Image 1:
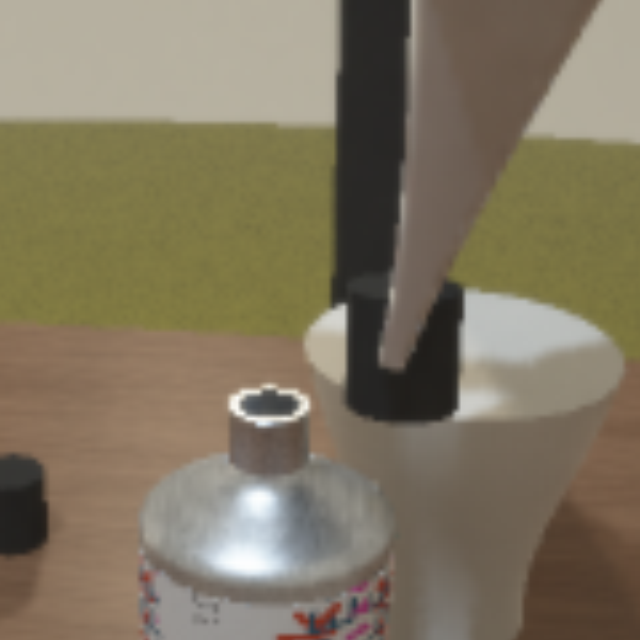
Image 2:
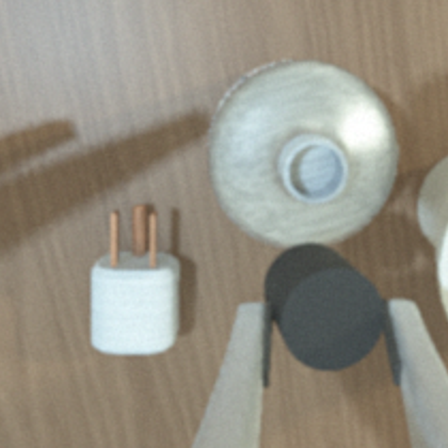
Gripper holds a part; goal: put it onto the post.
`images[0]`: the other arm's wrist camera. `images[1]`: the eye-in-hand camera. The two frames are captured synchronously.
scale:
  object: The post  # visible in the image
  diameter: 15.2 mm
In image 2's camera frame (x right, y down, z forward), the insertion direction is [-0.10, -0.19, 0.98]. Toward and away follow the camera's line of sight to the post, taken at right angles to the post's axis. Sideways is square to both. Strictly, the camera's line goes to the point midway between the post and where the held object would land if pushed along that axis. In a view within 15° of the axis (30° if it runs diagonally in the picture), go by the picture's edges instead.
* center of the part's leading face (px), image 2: (307, 286)
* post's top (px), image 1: (269, 404)
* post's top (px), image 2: (316, 172)
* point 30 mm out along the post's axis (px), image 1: (270, 251)
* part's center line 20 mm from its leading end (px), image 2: (331, 317)
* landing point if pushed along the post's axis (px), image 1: (399, 427)
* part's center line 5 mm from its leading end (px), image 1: (402, 378)
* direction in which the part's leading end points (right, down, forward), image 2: [-0.21, -0.15, 0.97]
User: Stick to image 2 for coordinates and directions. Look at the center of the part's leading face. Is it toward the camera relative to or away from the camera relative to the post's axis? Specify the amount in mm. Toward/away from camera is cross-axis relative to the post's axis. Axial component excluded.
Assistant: away, 21.6 mm
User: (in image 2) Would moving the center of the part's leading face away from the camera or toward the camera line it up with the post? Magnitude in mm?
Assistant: toward, 21.6 mm
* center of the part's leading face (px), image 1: (401, 405)
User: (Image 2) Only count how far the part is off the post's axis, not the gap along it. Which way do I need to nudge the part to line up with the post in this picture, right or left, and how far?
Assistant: Right, 13.3 mm
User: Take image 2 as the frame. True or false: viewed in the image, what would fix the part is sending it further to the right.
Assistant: True
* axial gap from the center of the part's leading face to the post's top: 4.5 mm
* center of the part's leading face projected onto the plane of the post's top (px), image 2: (305, 280)
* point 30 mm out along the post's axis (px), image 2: (338, 198)
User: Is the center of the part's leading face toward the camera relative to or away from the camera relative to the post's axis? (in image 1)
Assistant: toward
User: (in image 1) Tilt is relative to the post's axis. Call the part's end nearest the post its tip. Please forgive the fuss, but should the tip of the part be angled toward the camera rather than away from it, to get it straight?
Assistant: No
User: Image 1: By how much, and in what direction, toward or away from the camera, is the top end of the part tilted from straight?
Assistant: 7° away from the camera
